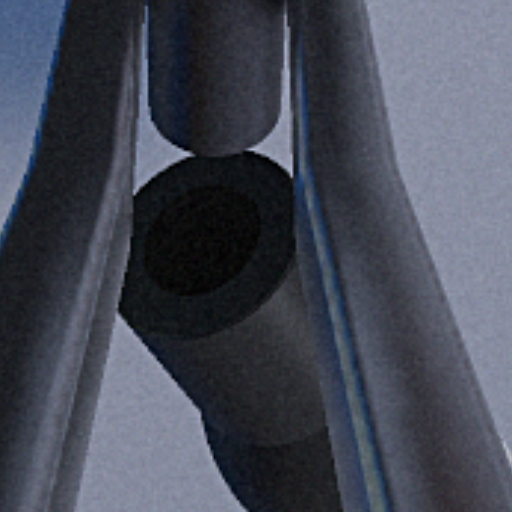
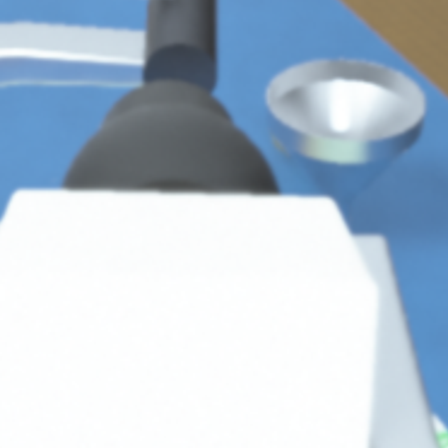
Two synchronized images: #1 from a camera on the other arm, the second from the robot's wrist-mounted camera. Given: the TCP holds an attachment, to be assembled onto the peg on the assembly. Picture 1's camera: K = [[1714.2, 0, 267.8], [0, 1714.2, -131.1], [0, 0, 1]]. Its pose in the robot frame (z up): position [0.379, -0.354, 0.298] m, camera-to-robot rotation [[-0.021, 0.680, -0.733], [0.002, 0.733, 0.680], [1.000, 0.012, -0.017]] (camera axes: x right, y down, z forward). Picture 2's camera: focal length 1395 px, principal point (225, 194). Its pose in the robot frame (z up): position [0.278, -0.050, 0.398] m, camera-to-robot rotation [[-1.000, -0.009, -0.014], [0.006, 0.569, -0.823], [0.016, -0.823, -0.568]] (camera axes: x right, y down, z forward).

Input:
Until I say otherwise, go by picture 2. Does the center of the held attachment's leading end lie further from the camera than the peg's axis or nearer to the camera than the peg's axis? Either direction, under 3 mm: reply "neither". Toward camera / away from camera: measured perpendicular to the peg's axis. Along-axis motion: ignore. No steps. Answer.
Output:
neither

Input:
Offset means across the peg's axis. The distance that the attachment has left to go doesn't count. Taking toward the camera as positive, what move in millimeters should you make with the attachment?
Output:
1.1 mm

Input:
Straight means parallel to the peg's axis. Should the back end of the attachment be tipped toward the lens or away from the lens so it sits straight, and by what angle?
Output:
Away from the lens, 23°

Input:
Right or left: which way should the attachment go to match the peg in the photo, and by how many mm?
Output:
Right, 1.2 mm

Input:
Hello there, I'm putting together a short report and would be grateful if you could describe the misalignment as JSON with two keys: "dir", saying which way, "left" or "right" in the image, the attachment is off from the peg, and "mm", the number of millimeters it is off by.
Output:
{"dir": "left", "mm": 1.2}

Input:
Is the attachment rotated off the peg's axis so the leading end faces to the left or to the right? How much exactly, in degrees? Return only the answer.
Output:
1° left

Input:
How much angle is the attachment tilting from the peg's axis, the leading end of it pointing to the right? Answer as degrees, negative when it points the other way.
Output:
-1

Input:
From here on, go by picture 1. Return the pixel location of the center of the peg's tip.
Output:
(215, 103)

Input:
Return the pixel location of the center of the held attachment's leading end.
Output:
(201, 238)

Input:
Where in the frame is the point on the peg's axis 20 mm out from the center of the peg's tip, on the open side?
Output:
(213, 236)

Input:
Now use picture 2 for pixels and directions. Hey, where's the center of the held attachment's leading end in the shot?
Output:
(168, 151)

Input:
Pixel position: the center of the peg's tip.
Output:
(179, 76)

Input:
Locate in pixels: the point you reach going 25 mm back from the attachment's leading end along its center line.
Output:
(169, 193)

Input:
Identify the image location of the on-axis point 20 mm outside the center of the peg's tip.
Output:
(177, 150)

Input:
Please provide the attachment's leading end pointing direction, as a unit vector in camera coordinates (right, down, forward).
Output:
[-0.05, -0.24, 0.97]

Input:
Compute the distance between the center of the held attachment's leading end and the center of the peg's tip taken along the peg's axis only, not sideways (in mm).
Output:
18.6

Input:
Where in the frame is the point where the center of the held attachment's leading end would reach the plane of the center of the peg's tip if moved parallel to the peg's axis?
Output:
(171, 82)

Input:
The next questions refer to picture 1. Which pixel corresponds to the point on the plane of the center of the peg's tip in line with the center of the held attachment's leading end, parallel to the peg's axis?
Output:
(202, 114)

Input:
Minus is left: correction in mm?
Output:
1.1 mm

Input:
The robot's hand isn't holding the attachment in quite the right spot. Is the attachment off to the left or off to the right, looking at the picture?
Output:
It's off to the left.

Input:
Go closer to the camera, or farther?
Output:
Farther.

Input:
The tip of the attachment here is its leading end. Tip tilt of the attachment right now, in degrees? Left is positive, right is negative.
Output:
+23°

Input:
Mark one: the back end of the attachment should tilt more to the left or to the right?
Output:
left
